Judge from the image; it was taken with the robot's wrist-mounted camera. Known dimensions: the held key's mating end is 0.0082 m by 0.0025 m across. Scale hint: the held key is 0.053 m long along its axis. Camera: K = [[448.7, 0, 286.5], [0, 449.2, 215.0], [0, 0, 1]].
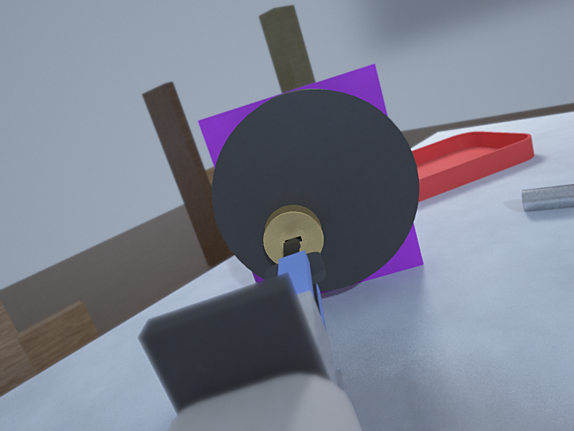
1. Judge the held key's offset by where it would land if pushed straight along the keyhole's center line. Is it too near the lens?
Yes

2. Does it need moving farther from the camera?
Yes.
